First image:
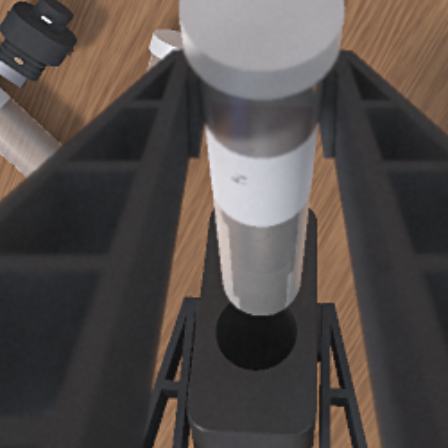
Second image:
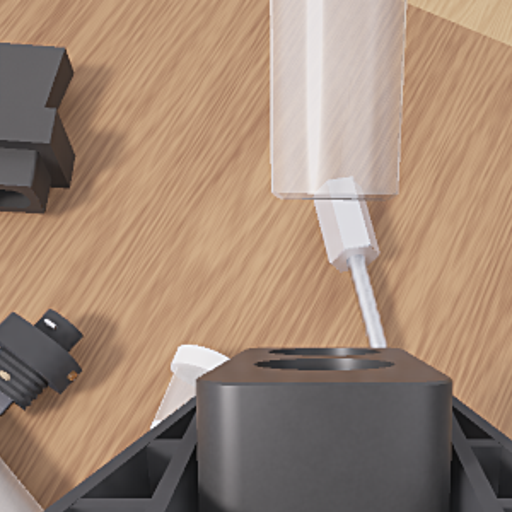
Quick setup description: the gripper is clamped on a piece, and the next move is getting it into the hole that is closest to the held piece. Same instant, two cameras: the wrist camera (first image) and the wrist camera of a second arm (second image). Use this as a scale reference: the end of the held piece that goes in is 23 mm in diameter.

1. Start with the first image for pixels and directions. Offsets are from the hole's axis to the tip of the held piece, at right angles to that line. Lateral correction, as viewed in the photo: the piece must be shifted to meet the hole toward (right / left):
Left
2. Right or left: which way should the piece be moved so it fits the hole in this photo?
left
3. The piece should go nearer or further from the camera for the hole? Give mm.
Nearer, 1 mm.
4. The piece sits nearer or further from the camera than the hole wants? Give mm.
Further, 1 mm.
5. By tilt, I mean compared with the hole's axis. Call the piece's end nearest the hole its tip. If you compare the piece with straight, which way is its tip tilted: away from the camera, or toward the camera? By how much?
Away from the camera, 9 degrees
